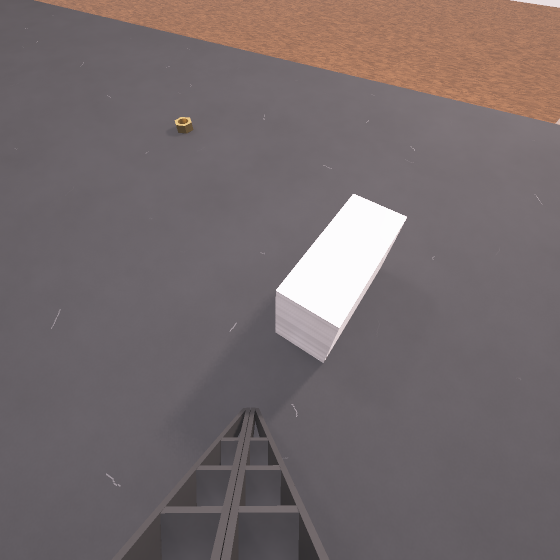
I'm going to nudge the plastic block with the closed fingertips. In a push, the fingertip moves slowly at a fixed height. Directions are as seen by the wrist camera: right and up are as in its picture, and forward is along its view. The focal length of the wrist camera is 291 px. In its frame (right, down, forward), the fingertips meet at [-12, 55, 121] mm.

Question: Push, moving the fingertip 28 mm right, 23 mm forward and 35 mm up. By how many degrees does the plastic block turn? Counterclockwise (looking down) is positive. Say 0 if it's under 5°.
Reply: 0

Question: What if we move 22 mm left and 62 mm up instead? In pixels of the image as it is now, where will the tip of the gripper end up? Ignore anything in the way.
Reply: [197, 262]

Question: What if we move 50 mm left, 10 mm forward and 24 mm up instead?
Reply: [142, 349]

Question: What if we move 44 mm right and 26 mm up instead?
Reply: [356, 351]
